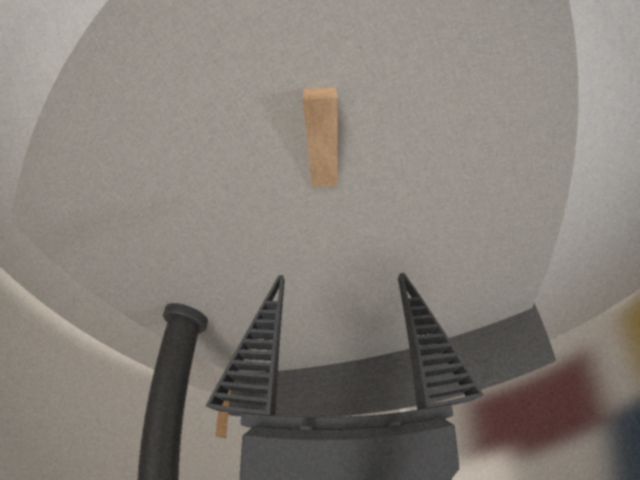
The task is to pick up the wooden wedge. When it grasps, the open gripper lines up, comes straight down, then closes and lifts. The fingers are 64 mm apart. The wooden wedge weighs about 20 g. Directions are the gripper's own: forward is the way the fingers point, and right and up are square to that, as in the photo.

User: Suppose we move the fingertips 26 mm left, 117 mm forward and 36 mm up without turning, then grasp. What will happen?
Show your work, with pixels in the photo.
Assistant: Open fingertips: (262, 132) and (341, 129)
Their height above the table: 9 mm
Way in: clear.
The fingers overlap it by 10 mm from their tips.
Width at the pads: 23 mm
Once gripped, the pads press on it head-on.
Weight: about 20 g
Center of mass: (321, 130), 2 mm horizontally from the middle of where it's gripped
The pads can hold that.
Answer: It's held firmly, and lifts cleanly.

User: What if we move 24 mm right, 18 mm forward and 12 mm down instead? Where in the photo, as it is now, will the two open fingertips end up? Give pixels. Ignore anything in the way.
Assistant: (326, 265) and (424, 263)
